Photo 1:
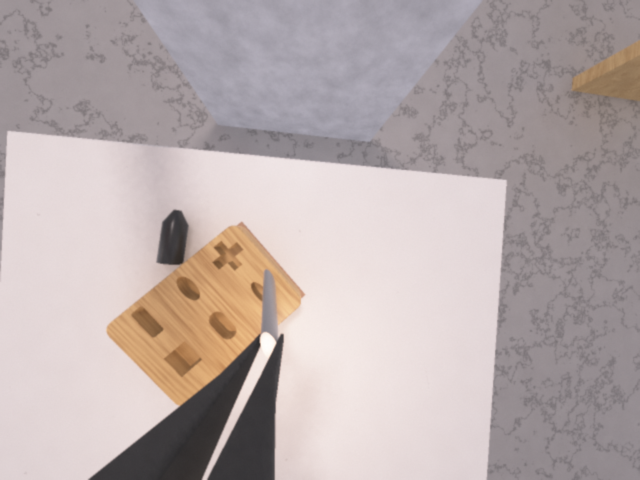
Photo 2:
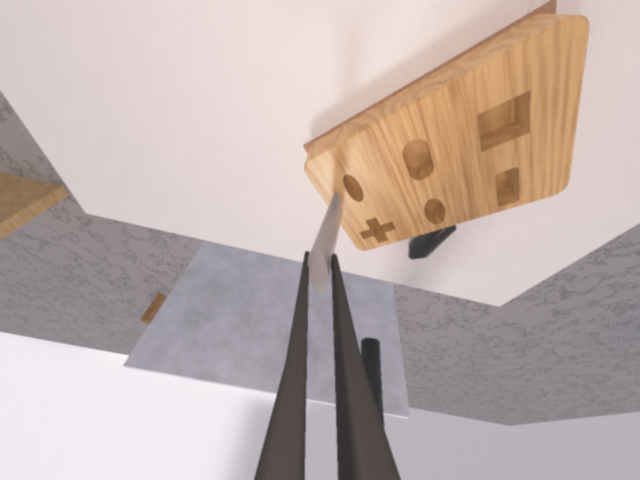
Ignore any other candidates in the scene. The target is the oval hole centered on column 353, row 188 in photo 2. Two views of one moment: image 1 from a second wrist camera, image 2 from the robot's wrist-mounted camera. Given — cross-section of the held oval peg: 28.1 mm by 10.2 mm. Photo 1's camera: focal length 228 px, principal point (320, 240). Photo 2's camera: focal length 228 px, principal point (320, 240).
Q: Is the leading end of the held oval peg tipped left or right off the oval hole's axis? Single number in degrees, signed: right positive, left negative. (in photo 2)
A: 3
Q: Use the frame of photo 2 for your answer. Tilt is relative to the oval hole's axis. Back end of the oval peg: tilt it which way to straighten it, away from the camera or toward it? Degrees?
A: Away from the camera, 18°
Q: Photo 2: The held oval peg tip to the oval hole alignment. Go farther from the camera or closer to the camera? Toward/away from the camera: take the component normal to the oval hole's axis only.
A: Closer
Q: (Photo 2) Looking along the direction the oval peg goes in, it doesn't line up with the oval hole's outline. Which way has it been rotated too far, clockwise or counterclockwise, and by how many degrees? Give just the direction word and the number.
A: clockwise 23
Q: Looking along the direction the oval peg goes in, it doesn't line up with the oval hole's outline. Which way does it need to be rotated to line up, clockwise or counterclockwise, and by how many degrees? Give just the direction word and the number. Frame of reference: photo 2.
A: counterclockwise 23
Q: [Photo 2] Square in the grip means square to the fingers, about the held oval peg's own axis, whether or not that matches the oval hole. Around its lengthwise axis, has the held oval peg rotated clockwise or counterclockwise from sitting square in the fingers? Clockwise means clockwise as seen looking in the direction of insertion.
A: Counterclockwise
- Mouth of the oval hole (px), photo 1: (260, 292)
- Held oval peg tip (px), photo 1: (269, 280)
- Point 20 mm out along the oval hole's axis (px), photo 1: (258, 297)
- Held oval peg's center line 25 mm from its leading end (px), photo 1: (269, 292)
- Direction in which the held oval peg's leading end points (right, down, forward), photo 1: [-0.21, -0.31, 0.93]
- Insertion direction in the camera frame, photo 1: [-0.11, -0.02, 0.99]
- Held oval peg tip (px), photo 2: (337, 207)
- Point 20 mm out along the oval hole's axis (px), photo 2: (353, 202)
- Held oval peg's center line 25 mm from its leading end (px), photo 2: (333, 218)
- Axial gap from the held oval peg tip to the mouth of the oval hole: 10.2 mm
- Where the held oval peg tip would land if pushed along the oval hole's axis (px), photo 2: (337, 201)
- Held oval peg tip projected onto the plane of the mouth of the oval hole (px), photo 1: (270, 278)
